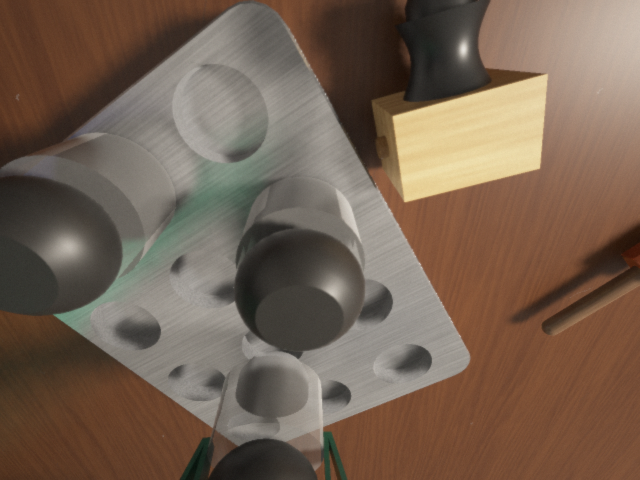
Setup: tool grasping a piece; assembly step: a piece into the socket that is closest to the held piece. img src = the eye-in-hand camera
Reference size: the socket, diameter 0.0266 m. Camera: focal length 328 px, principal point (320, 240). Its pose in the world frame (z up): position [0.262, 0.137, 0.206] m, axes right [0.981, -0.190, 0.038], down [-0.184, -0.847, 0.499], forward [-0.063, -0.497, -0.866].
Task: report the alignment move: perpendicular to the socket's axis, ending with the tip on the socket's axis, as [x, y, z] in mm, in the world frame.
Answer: [-1.9, -0.5, 0.0]

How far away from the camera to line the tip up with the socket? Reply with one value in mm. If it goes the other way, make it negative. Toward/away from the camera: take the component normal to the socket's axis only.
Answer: 1.1

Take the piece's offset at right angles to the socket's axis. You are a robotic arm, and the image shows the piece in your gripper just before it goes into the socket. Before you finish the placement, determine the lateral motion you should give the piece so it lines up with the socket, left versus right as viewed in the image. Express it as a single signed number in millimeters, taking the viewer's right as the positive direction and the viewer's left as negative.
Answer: -1.6 mm

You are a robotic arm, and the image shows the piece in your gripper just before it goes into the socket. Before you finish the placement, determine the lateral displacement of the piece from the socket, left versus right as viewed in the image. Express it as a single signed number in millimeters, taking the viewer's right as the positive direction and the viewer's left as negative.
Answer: +1.6 mm

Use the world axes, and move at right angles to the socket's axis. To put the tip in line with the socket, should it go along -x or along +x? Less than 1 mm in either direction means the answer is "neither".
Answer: -x

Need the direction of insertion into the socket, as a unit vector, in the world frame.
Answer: [0.00, 0.00, -1.00]
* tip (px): (274, 370)
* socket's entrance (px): (273, 347)
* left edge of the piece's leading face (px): (246, 368)
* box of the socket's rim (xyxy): [241, 324, 304, 368]
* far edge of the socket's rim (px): (271, 367)
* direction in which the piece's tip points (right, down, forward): [-0.04, -0.50, 0.87]
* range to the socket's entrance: 14.8 cm
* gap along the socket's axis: 12.5 mm
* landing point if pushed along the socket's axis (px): (277, 345)
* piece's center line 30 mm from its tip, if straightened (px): (266, 451)
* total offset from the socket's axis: 1.9 mm
